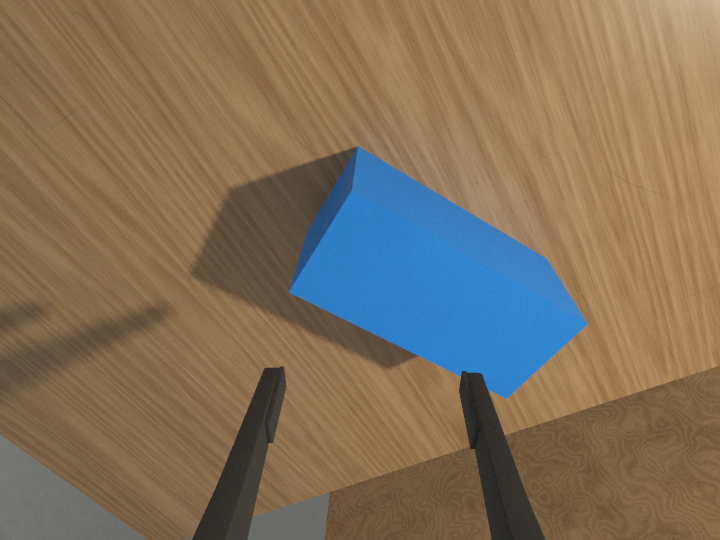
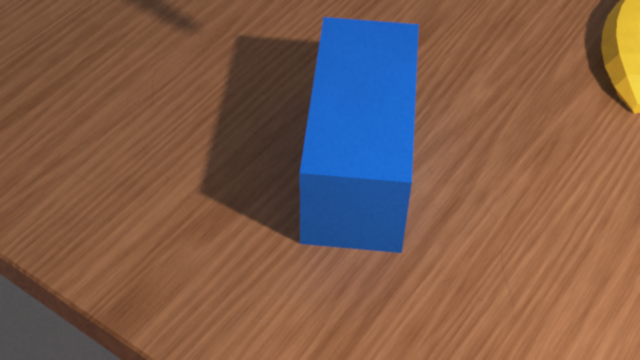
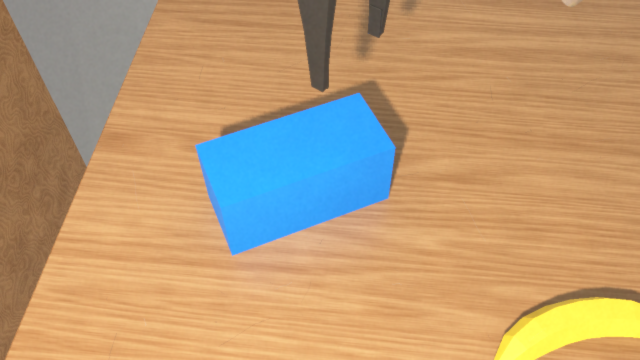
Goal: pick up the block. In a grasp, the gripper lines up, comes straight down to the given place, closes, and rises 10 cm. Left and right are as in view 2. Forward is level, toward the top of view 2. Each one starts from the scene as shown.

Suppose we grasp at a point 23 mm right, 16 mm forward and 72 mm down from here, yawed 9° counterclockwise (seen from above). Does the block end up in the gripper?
No

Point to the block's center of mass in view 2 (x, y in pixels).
(361, 130)

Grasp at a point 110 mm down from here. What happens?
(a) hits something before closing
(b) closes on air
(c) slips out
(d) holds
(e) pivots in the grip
a

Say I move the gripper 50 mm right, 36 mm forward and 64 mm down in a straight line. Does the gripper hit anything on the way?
No.

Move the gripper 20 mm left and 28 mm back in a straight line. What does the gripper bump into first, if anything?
Nothing
